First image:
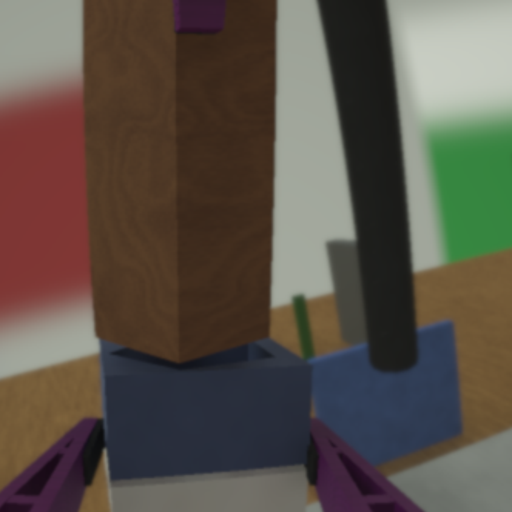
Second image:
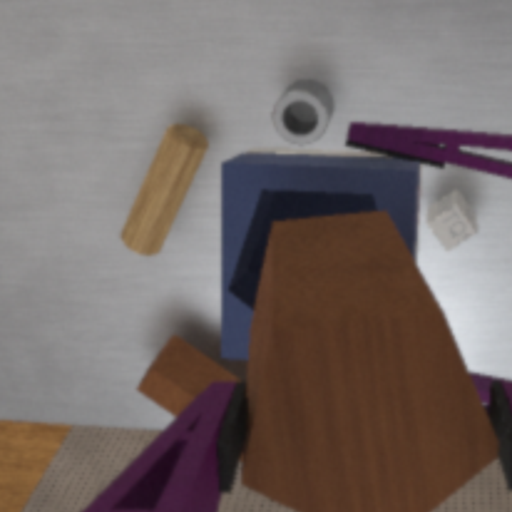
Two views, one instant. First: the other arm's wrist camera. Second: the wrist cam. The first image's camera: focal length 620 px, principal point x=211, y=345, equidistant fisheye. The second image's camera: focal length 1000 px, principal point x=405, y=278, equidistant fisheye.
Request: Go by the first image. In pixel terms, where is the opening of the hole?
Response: x=194, y=349
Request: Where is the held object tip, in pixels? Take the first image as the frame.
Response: x=182, y=327
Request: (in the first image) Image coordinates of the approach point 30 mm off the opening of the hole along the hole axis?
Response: x=193, y=226
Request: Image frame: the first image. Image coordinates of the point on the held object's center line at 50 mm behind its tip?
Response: x=180, y=108
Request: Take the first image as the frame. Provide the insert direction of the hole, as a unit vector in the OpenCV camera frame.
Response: [0.00, 0.98, 0.20]
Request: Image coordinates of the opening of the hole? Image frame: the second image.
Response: x=315, y=267
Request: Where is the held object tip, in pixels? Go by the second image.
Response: x=336, y=291
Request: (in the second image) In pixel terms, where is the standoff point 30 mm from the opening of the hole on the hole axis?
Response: x=293, y=299
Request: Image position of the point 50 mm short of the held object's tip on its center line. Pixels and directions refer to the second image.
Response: x=354, y=370
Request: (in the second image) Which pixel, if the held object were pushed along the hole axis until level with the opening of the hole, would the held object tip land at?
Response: x=340, y=284
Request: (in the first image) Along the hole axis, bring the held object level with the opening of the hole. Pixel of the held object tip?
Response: x=183, y=355
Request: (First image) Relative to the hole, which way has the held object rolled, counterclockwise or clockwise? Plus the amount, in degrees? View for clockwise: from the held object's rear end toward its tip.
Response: counterclockwise, 7°
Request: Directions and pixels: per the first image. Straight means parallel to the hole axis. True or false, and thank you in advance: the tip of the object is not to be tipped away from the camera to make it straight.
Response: True
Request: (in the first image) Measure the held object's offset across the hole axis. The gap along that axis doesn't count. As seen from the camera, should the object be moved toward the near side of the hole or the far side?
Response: far
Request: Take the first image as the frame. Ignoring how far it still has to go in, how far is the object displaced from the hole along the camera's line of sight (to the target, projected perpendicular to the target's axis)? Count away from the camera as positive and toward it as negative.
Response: -6.3 mm
